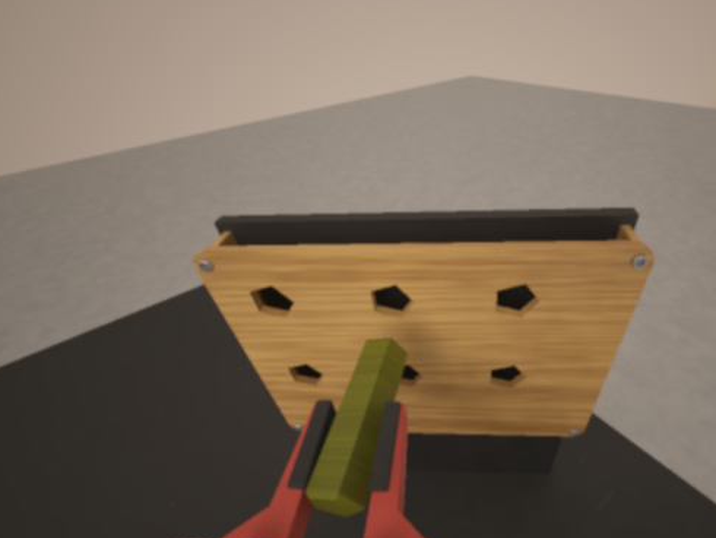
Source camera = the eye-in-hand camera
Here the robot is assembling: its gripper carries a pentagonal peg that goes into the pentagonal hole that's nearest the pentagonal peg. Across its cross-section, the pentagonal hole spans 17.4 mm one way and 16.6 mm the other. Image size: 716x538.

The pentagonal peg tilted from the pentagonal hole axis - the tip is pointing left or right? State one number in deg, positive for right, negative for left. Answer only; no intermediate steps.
+5.4
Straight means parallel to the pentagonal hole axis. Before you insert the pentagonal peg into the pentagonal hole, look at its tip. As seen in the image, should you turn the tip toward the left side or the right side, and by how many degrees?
The left side, 5.4 degrees
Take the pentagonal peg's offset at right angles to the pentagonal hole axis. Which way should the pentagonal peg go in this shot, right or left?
It should go left.
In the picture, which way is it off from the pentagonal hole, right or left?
right
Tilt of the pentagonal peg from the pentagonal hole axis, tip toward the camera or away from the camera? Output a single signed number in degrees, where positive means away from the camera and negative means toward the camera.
-3.7
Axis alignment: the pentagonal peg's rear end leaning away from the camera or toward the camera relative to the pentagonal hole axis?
Away
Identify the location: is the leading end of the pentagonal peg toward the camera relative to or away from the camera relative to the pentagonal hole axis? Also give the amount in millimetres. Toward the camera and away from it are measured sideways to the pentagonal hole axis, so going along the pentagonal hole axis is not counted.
Away, 5.0 mm
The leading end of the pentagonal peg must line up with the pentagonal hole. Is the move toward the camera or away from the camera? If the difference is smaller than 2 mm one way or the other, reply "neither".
Toward
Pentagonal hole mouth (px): [391, 301]
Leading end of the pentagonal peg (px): [386, 348]
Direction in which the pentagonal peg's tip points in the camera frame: [0.15, -0.66, 0.73]
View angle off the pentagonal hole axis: 43.0°
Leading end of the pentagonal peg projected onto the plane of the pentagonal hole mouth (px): [394, 311]
